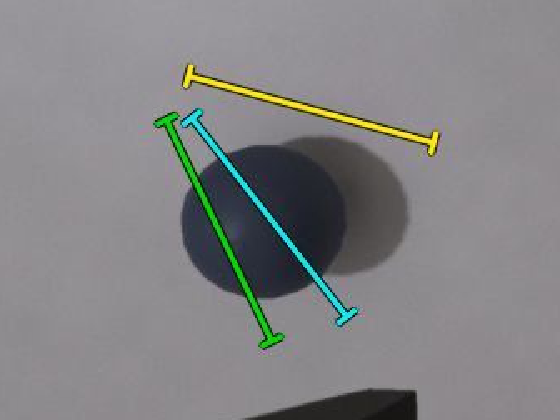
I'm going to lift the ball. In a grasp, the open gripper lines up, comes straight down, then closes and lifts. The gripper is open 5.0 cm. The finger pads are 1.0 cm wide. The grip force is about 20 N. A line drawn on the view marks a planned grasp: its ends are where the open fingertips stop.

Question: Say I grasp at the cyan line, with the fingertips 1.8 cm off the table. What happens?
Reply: It's held firmly, and lifts cleanly.
